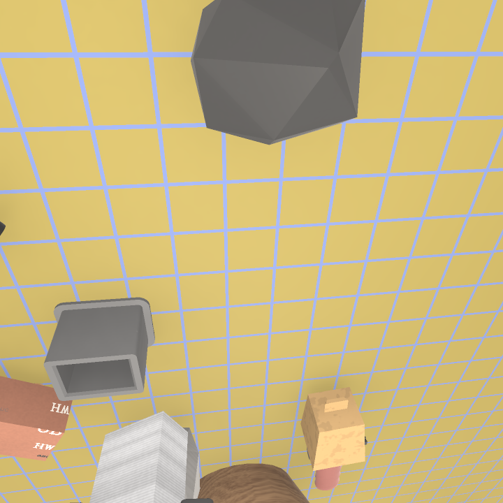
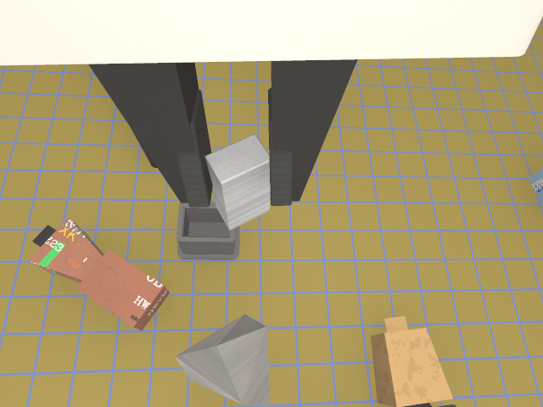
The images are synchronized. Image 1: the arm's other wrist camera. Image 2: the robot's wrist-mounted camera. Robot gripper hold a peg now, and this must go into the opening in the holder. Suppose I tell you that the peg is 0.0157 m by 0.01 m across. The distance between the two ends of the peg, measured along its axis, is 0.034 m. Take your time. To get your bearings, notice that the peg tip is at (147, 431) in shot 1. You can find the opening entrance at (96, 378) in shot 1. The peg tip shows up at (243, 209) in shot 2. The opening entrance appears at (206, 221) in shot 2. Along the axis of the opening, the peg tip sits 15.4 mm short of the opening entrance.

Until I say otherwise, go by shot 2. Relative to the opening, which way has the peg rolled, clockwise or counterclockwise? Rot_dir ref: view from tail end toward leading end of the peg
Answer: Counterclockwise
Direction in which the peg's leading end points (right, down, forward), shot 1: [-0.09, -0.56, 0.82]
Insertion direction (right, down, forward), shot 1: [-0.14, -0.59, 0.80]
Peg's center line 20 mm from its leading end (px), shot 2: (240, 182)

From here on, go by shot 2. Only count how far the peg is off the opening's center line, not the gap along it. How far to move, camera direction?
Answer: 2.3 mm away from the camera.
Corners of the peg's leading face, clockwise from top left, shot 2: (218, 208), (255, 190), (267, 210), (230, 229)

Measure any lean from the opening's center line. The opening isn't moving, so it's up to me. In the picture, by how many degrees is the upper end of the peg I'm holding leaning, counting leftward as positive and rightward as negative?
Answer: 3°
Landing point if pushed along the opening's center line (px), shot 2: (242, 224)

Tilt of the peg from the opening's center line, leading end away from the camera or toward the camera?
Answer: Toward

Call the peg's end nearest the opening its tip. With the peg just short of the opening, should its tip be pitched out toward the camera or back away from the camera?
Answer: Back away from the camera
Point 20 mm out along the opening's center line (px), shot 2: (202, 200)
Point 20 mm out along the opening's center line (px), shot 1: (80, 456)

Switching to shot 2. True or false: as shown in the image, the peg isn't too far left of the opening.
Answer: True

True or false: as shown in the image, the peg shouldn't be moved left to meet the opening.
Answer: False
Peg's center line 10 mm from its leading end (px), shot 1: (141, 476)
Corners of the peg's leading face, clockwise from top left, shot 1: (108, 433), (162, 410), (185, 430), (133, 450)
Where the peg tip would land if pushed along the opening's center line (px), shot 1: (151, 375)
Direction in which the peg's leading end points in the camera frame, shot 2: [-0.04, 0.43, 0.90]

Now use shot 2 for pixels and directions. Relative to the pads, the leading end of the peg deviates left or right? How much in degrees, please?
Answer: Left, 3°

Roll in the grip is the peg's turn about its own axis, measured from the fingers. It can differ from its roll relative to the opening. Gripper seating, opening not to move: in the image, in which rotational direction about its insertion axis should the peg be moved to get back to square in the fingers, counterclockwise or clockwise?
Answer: Clockwise
